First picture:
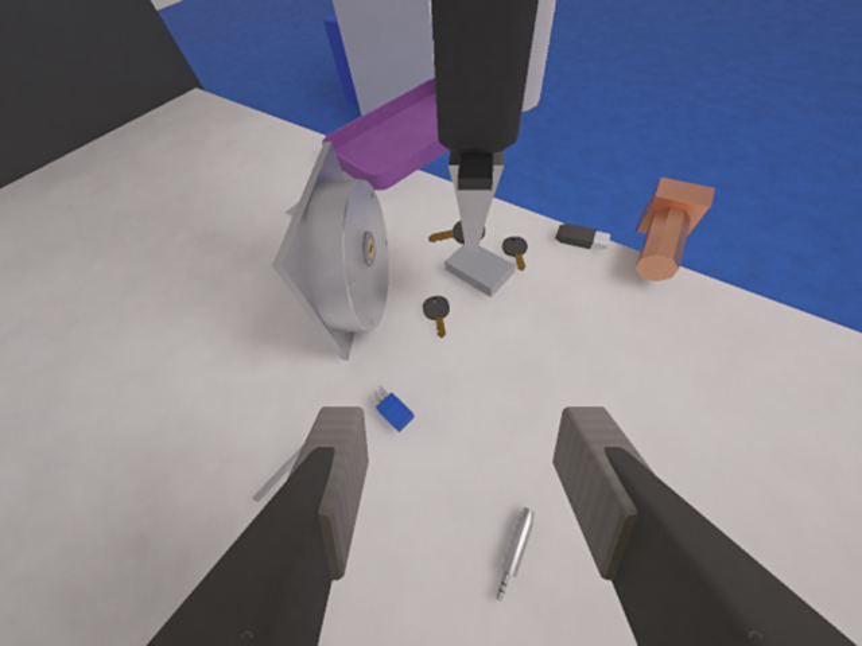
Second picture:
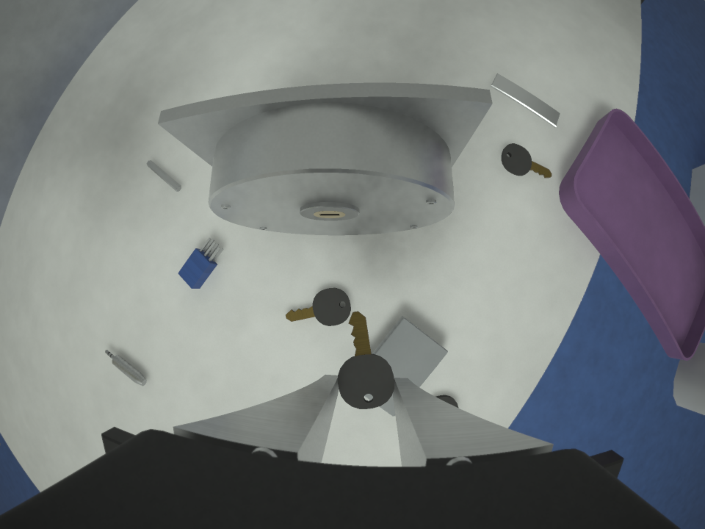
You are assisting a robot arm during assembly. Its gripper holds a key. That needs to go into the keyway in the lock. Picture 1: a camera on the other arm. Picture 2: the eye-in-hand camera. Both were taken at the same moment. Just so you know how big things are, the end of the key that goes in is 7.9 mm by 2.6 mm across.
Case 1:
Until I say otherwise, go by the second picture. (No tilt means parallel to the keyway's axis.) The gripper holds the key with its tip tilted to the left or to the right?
The tip is tilted to the left.

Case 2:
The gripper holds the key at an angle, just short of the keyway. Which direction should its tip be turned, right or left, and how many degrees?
Right, 8 degrees

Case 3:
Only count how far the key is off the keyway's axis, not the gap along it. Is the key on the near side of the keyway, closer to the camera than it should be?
No

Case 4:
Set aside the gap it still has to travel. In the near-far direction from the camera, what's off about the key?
It's too far from the camera.

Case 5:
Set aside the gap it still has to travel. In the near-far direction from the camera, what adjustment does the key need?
Move it nearer the camera.

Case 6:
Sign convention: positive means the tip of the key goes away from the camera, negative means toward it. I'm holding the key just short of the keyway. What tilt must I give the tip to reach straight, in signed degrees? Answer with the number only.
-7

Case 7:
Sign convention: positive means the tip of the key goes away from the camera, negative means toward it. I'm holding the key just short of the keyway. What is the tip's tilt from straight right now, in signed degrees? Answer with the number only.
7

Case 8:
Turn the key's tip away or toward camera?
toward

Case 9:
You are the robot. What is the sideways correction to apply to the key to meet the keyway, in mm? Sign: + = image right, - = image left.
-11.4 mm

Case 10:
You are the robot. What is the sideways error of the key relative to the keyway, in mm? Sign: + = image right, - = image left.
+11.4 mm

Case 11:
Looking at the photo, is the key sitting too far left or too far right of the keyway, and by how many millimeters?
Too far right, 11.4 mm
